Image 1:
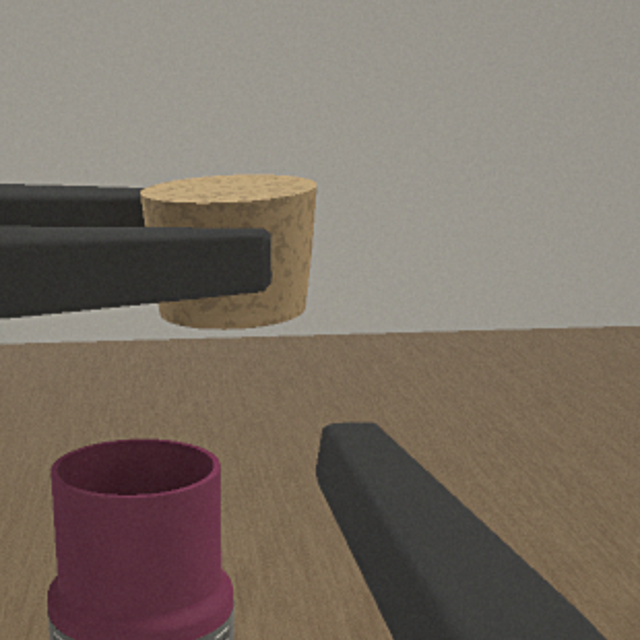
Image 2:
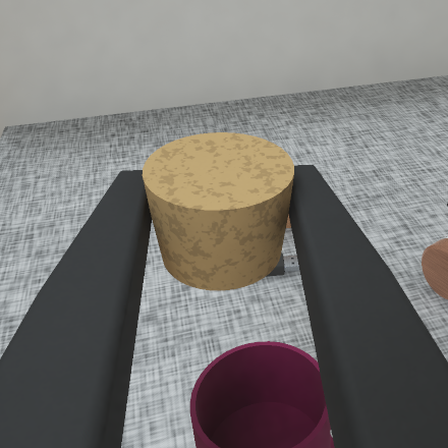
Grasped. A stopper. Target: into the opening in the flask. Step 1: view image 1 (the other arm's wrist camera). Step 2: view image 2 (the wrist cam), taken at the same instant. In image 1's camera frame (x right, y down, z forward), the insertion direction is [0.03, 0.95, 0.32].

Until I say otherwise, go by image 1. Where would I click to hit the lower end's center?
[232, 309]
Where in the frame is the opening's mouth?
[135, 466]
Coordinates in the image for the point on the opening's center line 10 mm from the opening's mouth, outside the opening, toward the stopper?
[133, 416]
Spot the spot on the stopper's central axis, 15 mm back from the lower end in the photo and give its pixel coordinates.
[229, 229]
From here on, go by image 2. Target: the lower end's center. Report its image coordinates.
[222, 249]
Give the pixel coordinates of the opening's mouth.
[261, 395]
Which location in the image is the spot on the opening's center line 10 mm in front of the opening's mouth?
[259, 366]
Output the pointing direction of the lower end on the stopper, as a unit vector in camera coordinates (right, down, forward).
[-0.06, 0.85, 0.52]
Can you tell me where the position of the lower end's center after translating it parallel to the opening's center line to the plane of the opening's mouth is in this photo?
[231, 338]
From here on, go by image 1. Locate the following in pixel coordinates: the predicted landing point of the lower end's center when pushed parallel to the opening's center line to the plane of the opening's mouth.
[233, 457]
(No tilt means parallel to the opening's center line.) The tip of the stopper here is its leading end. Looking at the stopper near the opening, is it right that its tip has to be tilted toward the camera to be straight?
Yes
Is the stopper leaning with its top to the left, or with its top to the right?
Top to the left
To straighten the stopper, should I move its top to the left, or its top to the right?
Top to the right
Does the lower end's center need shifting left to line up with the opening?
yes
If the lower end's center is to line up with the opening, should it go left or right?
left
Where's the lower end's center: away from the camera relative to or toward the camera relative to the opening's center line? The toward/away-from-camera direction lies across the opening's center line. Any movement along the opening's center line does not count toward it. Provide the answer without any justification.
away
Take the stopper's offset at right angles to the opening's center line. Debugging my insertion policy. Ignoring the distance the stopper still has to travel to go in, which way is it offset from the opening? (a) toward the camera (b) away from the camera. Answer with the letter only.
b
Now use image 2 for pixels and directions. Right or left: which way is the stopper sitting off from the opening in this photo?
left
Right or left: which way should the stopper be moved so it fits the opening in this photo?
right
